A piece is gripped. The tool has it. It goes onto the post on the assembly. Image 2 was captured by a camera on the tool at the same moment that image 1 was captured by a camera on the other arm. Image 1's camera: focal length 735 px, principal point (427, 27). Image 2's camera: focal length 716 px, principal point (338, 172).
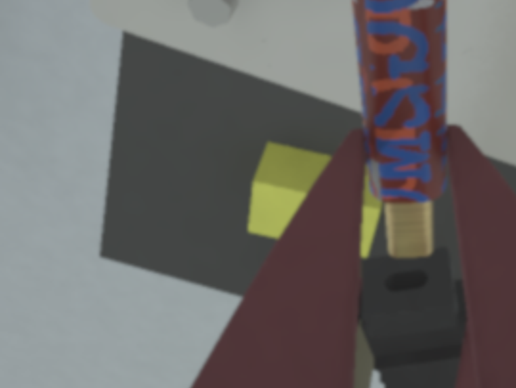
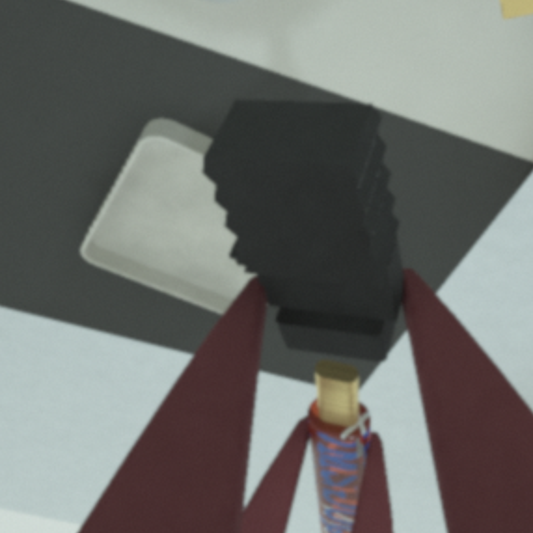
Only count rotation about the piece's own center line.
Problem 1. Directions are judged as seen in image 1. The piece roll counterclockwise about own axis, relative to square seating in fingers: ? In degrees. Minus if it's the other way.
+17
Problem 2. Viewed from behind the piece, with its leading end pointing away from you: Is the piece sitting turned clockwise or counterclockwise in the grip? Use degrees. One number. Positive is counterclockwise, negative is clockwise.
-17
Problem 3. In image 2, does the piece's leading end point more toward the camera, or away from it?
Away
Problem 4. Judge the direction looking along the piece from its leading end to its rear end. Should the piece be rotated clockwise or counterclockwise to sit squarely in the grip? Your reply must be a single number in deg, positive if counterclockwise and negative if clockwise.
-17
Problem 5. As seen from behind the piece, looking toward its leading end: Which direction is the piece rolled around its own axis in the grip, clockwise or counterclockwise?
Clockwise
